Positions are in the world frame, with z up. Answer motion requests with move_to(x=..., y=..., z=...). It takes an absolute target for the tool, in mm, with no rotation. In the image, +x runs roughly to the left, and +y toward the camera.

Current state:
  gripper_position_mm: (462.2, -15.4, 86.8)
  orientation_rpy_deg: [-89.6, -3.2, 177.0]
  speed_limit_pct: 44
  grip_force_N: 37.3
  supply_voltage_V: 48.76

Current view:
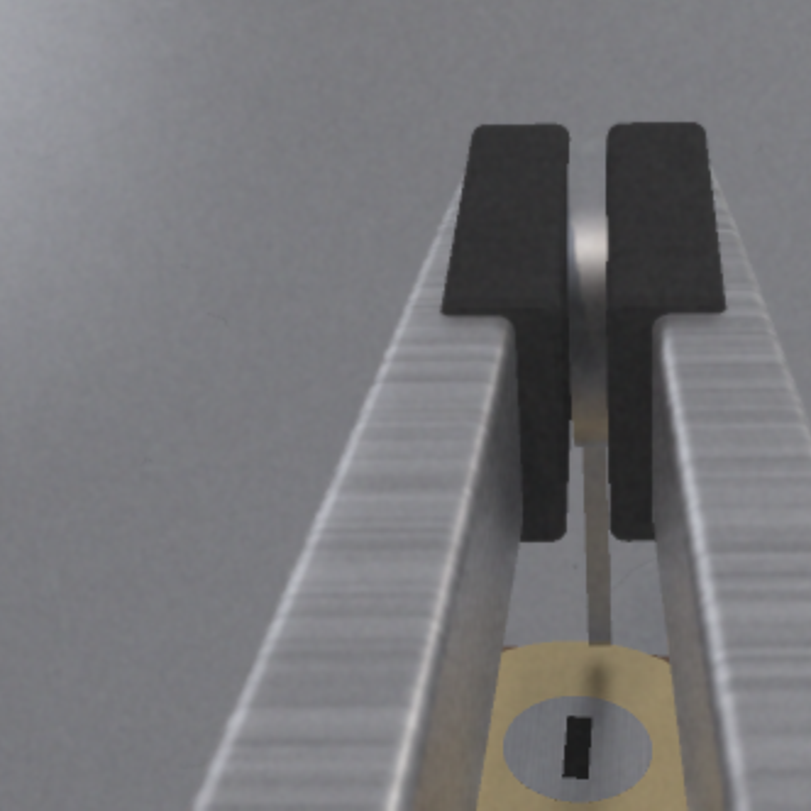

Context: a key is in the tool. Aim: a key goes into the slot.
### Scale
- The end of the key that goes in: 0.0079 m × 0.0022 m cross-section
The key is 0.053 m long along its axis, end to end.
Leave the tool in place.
move_to(x=462.2, y=-15.4, z=86.8)

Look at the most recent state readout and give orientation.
[-89.6, -3.2, 177.0]
